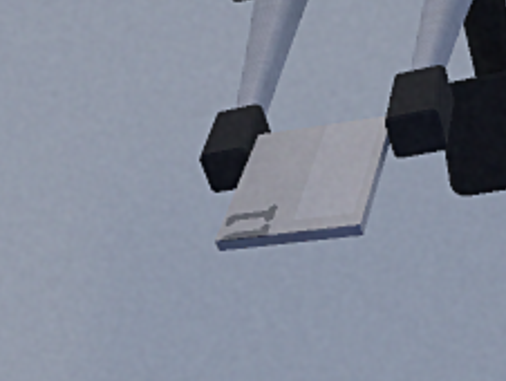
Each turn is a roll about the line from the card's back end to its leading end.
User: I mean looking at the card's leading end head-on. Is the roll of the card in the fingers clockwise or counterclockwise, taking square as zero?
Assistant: clockwise
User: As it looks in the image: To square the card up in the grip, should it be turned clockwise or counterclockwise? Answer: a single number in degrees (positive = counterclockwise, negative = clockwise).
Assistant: 2
